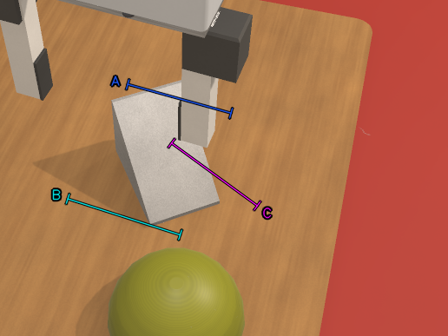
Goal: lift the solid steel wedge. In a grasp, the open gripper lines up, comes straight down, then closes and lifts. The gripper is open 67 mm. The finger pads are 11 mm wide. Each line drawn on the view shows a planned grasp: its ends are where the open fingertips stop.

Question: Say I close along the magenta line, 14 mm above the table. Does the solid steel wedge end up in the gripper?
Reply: No.
